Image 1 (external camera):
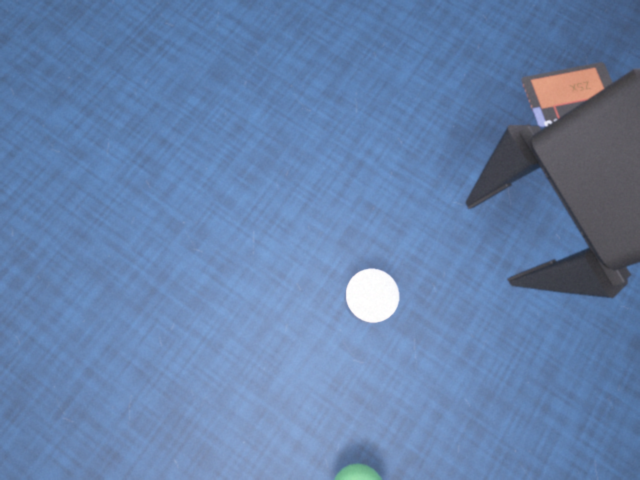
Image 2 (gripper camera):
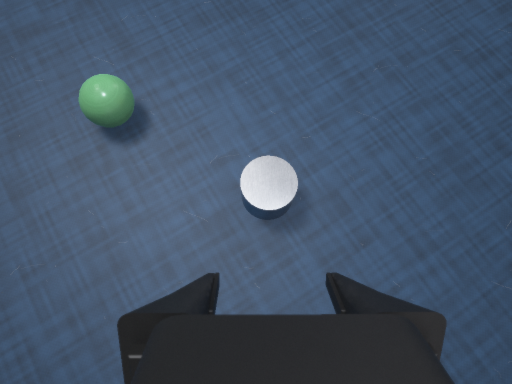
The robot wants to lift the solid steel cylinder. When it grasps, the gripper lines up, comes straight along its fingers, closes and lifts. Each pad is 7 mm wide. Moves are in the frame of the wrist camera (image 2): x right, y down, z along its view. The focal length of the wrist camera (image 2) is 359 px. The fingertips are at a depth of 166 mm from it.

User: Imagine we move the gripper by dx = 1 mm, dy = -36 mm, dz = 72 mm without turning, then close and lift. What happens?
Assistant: The fingers miss it, and close on air.
